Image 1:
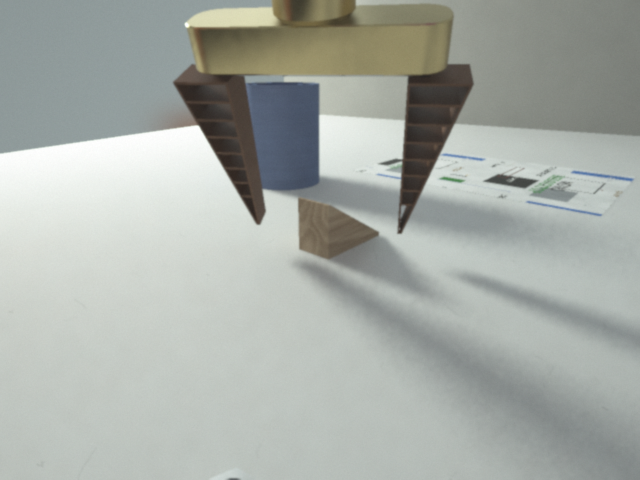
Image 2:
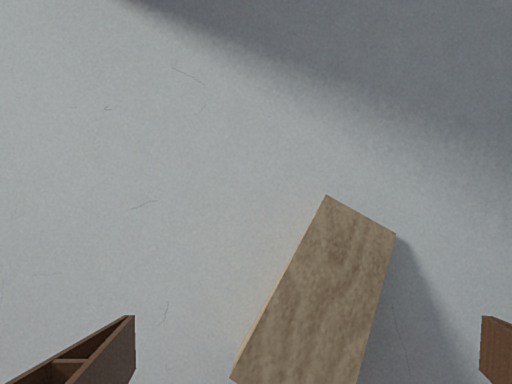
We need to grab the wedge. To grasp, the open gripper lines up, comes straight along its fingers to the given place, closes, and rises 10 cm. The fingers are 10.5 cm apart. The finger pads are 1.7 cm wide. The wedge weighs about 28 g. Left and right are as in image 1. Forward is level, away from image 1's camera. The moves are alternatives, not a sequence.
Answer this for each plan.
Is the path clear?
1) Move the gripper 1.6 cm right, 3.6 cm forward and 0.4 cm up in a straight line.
Yes
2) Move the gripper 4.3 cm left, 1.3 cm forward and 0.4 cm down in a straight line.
No
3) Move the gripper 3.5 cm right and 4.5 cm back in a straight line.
Yes
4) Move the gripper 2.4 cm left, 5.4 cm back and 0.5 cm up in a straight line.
Yes
